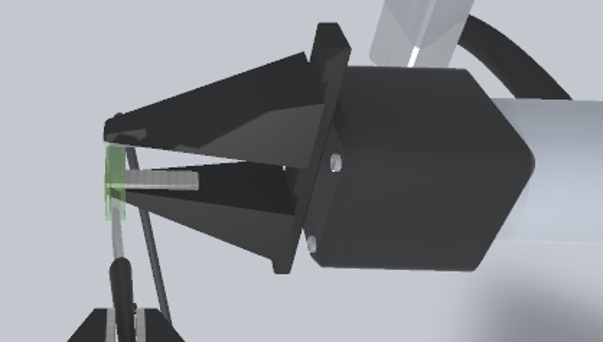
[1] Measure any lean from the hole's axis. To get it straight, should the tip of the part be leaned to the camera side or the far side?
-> Lean it 3° to the far side.
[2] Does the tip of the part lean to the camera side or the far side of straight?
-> It leans to the camera side, by 3°.
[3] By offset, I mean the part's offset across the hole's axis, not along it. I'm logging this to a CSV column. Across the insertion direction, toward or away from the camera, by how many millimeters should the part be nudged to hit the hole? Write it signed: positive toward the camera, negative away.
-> 3.5
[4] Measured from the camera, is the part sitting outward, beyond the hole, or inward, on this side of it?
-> Outward
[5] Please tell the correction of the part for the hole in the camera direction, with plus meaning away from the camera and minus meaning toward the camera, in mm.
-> -3.5 mm
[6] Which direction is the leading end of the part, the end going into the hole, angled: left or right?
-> left
